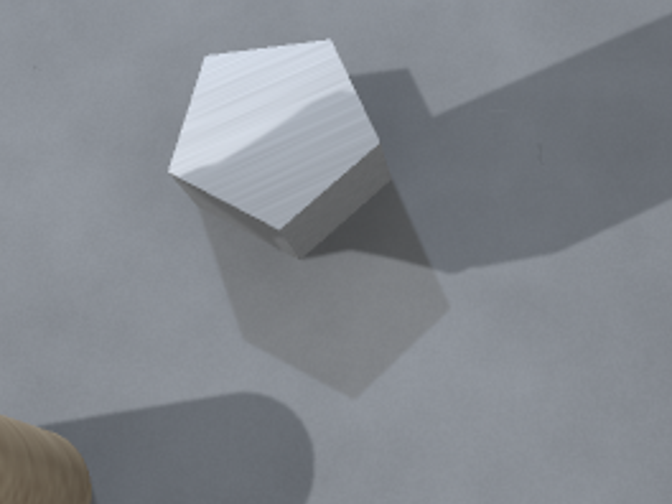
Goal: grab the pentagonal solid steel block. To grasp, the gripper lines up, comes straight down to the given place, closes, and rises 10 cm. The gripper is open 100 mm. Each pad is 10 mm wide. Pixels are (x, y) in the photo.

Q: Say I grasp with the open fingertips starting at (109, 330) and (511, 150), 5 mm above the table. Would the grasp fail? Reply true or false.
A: true
